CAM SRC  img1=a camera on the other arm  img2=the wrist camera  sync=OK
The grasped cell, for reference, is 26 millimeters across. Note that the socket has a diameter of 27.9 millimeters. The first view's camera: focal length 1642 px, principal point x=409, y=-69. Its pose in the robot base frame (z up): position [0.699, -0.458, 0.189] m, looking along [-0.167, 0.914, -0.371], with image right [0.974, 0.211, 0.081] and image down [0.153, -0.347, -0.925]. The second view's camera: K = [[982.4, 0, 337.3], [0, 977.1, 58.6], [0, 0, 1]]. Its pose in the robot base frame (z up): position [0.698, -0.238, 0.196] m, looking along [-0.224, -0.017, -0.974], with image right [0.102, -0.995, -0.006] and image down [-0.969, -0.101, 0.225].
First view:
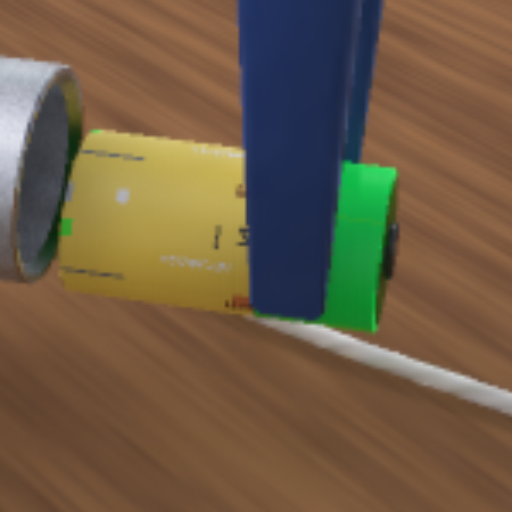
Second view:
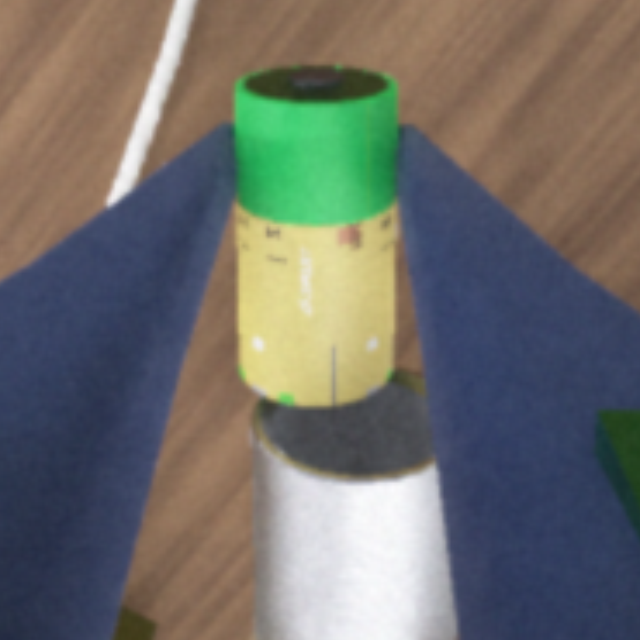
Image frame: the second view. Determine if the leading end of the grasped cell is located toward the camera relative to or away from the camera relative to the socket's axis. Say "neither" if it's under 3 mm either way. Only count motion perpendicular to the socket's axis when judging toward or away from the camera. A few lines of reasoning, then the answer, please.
The second view: leading end at x=316, y=364, socket at x=357, y=414
The first view: leading end at x=82, y=209, socket at x=51, y=173
Let g be the gap along the axis, d the offset away from the second view's camera, and s the offset to the right in the second view
s ≈ -6.8 mm
In the second view it looks 7.8 mm out along the axis: 0.84 g + 0.54 d + 0.01 s = 7.8
In the first view it looks 5.0 mm across the axis (down is positive): 0.85 d + 0.53 s = 5.0
Solving: g = 2.9 mm, d = 10.1 mm
So: away

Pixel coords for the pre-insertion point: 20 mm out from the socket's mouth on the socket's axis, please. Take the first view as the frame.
x=177, y=190

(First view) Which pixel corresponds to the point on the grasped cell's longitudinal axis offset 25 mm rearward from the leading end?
x=233, y=229

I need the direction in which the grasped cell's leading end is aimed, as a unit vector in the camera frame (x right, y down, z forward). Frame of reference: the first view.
[-0.99, -0.12, 0.08]

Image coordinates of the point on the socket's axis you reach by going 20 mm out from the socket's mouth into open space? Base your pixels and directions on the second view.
x=358, y=301

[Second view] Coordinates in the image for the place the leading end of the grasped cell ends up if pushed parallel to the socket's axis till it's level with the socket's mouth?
x=316, y=380

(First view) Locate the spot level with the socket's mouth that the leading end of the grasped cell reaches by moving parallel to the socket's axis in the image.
x=64, y=207

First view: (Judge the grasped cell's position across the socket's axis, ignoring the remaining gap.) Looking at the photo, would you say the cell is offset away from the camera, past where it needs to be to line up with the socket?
Yes
